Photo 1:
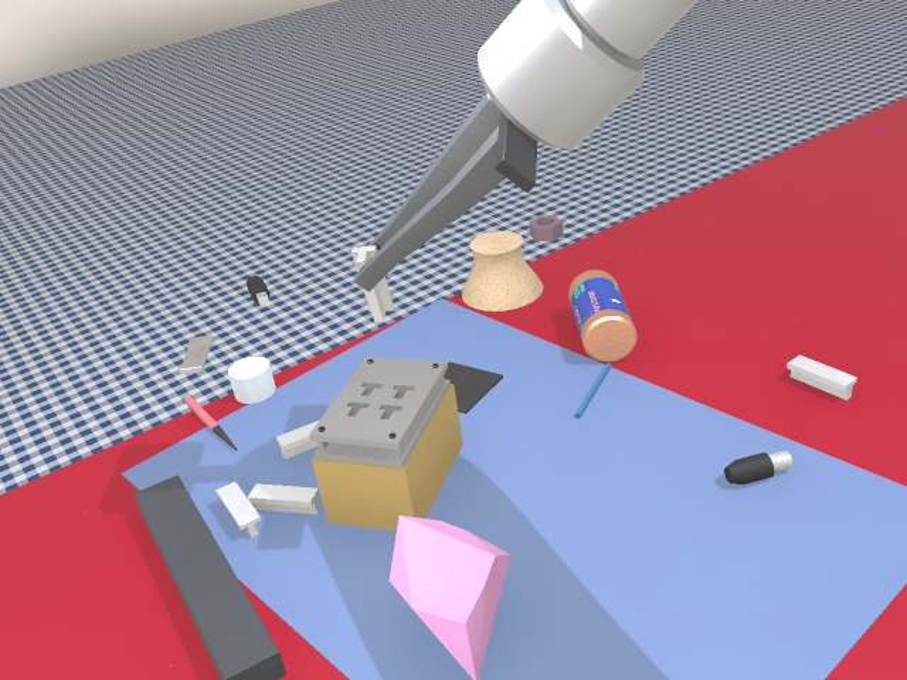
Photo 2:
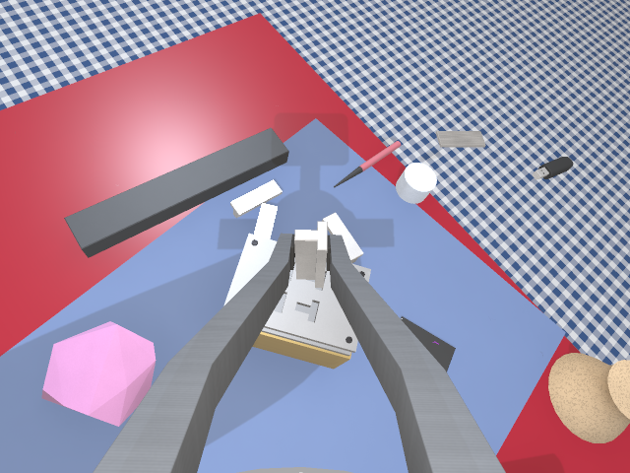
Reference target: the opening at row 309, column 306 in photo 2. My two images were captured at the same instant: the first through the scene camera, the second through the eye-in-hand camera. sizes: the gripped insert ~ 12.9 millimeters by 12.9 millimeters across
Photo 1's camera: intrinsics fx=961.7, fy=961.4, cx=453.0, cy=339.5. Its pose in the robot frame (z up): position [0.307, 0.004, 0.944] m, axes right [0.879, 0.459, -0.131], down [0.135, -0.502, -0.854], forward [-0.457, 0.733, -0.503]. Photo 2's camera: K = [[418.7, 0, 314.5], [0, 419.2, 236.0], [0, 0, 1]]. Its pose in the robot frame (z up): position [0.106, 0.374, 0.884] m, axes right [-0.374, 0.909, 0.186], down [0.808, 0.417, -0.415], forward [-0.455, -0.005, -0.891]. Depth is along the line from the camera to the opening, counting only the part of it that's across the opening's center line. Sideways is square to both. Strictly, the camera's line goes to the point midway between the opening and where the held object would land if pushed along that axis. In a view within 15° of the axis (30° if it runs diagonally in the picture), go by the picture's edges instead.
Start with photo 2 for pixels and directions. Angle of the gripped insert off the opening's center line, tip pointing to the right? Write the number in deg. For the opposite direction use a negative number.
10
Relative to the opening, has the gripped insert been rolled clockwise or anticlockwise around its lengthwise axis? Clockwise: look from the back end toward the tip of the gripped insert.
Anticlockwise
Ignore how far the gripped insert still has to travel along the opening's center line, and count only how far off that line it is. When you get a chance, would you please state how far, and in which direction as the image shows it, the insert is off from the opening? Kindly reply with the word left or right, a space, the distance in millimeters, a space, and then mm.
left 7.5 mm
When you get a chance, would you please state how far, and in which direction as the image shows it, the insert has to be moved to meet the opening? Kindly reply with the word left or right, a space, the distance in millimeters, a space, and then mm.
right 7.5 mm
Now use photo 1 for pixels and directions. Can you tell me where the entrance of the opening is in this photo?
[401, 392]
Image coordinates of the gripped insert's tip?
[381, 314]
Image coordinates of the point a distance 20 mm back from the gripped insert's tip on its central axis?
[372, 286]
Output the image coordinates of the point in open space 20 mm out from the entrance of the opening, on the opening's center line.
[395, 363]
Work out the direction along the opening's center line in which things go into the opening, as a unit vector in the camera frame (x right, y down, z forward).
[0.13, 0.85, 0.50]
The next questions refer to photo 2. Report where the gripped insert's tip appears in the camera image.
[310, 275]
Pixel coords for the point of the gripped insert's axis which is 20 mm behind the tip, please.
[310, 257]
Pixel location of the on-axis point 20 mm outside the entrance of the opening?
[312, 299]
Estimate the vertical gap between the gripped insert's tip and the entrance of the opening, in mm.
56.4 mm
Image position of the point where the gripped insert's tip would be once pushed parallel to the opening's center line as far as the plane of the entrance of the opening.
[293, 306]
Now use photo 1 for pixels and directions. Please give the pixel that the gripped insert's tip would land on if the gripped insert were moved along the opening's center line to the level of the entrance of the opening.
[397, 399]
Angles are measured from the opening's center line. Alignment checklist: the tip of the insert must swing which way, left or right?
left
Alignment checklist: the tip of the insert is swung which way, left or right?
right
